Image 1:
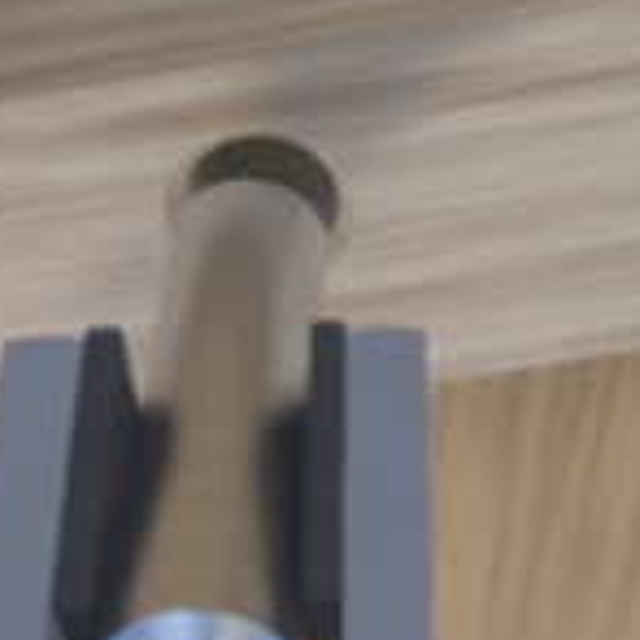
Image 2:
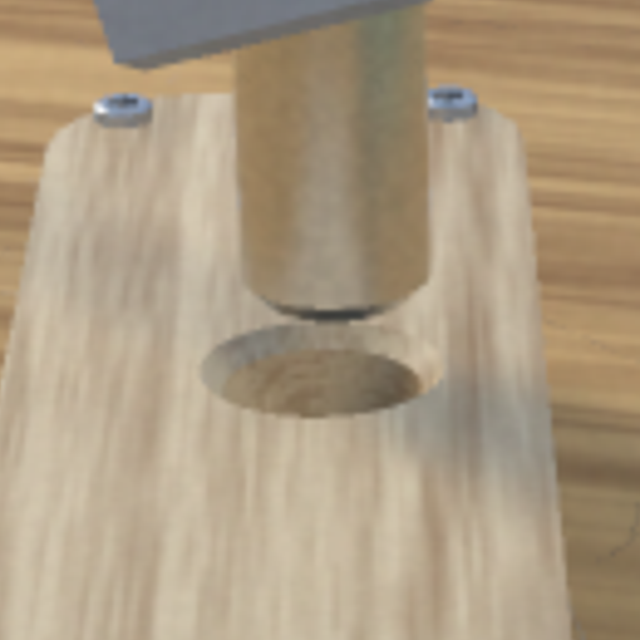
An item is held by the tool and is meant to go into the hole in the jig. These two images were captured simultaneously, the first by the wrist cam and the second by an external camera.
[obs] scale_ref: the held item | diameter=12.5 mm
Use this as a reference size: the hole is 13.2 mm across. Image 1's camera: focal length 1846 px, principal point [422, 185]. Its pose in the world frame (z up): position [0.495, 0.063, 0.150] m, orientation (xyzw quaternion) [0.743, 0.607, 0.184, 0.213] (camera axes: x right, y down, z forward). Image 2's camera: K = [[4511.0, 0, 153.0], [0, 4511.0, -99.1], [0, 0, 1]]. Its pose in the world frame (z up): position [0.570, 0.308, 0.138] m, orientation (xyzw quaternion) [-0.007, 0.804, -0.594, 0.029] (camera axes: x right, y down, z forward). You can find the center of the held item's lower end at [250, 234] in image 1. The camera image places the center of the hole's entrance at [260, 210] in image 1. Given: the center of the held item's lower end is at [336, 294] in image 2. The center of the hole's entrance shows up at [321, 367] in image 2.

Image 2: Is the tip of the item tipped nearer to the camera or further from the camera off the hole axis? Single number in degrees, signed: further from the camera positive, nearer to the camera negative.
0
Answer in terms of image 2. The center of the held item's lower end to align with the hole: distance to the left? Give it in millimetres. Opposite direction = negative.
+1.1
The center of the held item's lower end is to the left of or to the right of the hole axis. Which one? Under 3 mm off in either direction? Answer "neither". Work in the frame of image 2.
neither
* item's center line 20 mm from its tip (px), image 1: [232, 390]
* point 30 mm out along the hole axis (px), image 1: [234, 446]
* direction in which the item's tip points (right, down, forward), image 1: [-0.01, -0.54, 0.84]
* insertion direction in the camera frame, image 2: [0.04, 0.96, 0.29]
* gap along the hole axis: 5.1 mm
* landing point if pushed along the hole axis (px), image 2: [338, 366]
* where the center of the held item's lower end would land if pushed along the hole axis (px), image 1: [254, 200]
